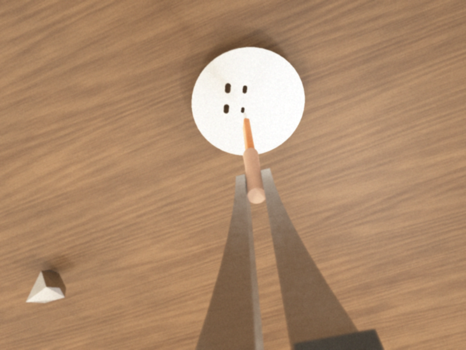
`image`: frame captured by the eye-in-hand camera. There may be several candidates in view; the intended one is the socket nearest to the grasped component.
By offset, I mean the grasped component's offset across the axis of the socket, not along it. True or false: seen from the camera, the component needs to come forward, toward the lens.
False

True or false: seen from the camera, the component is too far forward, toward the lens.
True
